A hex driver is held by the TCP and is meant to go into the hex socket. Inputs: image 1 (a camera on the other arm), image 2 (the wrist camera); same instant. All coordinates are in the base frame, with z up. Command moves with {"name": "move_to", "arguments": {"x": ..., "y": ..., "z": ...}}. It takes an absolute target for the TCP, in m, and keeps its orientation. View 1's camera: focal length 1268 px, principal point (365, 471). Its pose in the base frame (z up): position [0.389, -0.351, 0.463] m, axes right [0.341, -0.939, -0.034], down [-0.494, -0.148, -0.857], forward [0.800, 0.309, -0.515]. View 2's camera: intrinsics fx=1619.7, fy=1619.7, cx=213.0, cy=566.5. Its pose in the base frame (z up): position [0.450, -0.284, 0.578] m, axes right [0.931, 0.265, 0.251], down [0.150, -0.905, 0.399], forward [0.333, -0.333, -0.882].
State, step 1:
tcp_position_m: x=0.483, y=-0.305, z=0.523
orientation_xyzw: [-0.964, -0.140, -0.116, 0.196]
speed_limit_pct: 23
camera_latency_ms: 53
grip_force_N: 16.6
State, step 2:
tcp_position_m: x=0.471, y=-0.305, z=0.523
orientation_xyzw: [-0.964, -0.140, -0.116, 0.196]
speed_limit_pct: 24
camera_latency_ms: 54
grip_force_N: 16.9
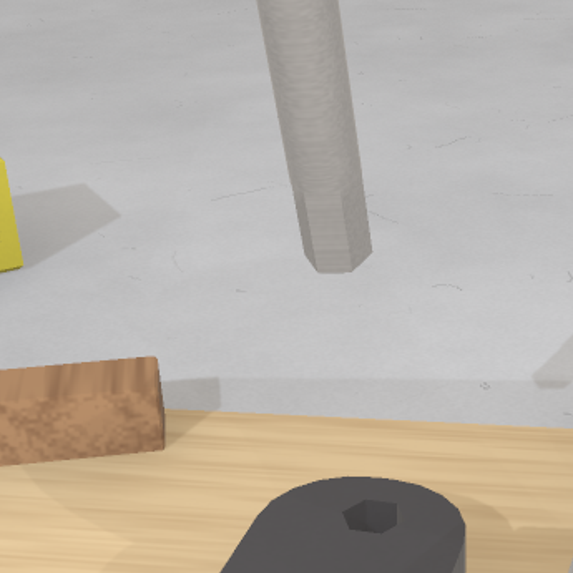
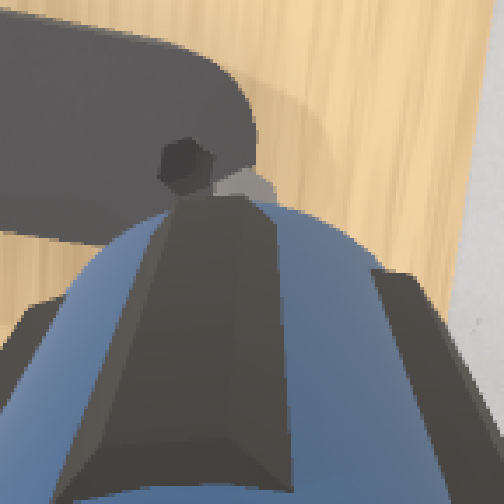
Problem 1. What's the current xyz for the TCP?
x=0.471, y=-0.305, z=0.523
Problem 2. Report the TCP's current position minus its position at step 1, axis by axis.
x=-0.012, y=0.000, z=0.000
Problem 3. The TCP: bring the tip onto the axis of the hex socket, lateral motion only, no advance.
{"name": "move_to", "arguments": {"x": 0.473, "y": -0.307, "z": 0.523}}
